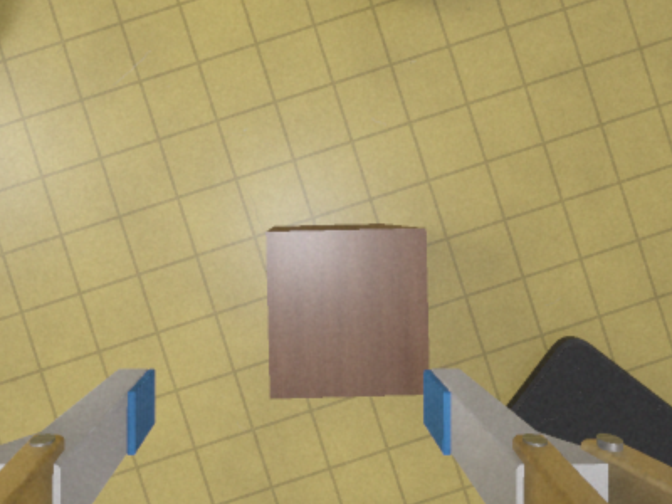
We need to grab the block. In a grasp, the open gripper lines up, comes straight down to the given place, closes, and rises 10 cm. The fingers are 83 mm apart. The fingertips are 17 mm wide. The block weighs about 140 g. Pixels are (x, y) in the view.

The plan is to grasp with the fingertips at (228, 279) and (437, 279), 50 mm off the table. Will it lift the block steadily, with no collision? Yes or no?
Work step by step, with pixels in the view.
Way in: clear.
The fingers overlap it by 29 mm from their tips.
Width at the pads: 54 mm
Once gripped, the pads press on it head-on.
Weight: about 140 g
Center of mass: (336, 294), 8 mm horizontally from the middle of where it's gripped
The pads can hold that.
Answer: Yes
